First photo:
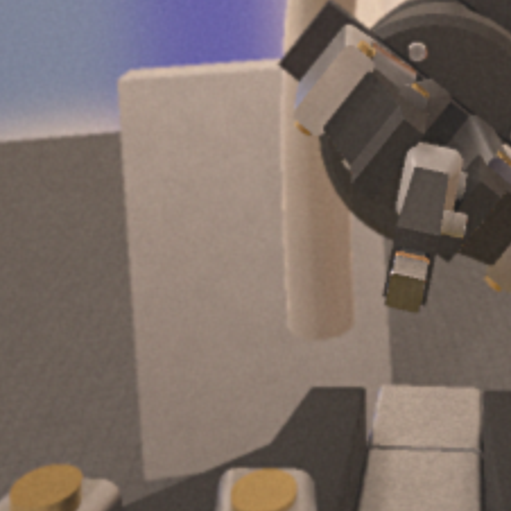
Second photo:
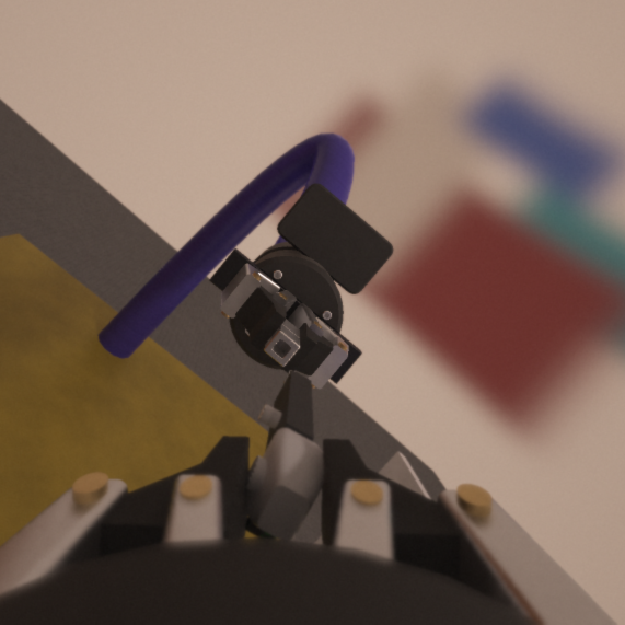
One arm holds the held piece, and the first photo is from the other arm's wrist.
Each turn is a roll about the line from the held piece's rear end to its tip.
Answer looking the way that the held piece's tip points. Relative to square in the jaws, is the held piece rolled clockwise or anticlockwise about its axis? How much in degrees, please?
27 deg clockwise
